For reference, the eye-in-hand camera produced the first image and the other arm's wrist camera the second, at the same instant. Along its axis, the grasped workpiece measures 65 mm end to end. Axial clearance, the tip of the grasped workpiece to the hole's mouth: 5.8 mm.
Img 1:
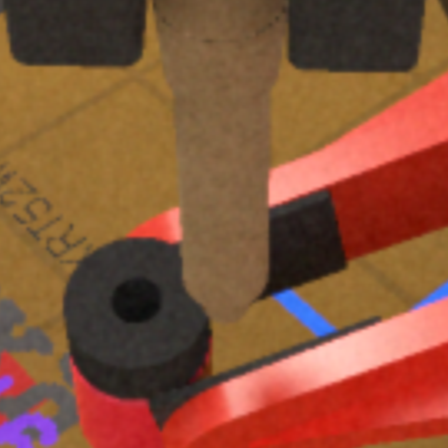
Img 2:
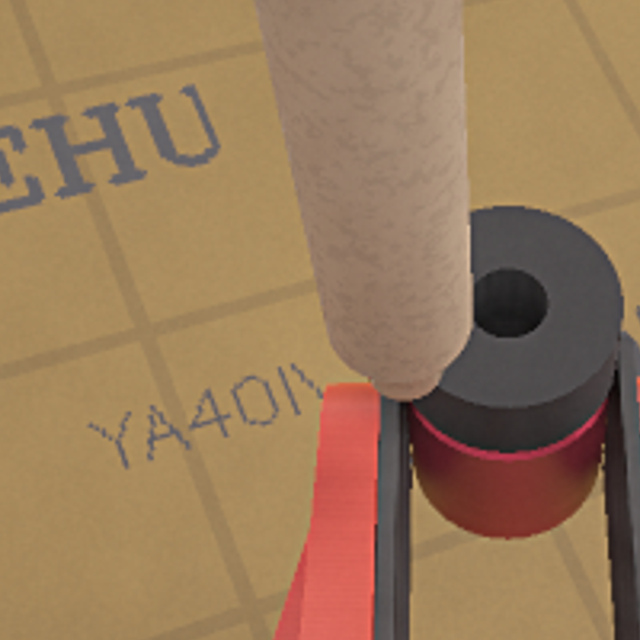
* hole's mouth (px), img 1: (136, 300)
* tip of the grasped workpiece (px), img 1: (225, 304)

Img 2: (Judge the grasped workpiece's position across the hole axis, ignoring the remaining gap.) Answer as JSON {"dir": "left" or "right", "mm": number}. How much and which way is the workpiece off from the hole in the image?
{"dir": "left", "mm": 6.4}

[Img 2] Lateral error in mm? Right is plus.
-6.4 mm
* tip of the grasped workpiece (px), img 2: (405, 367)

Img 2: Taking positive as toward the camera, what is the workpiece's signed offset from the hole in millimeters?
+7.3 mm

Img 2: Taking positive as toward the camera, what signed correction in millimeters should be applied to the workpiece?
-7.3 mm
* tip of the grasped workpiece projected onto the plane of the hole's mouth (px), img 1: (226, 333)
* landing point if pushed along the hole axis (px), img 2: (410, 411)
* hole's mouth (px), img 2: (508, 303)

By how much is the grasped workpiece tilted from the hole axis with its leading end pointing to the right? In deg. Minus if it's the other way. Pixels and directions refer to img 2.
0
